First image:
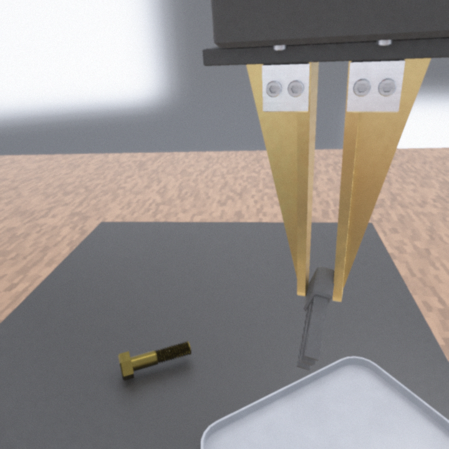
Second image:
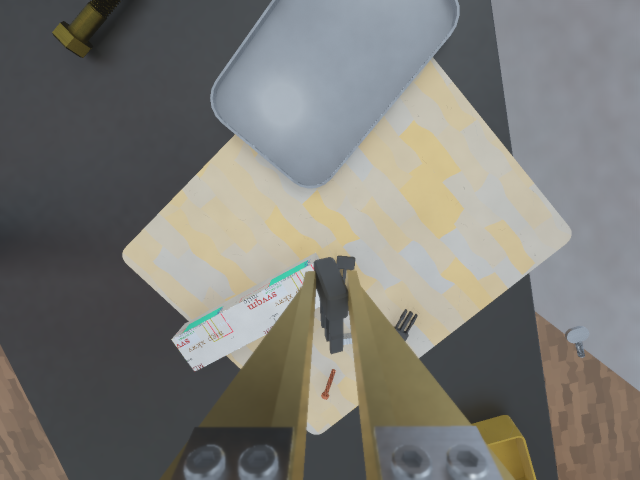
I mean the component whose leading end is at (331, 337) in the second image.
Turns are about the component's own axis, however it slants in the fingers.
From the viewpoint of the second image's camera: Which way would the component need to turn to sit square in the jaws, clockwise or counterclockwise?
clockwise
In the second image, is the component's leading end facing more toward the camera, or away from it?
away
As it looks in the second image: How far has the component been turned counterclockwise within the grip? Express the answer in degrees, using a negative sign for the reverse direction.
16
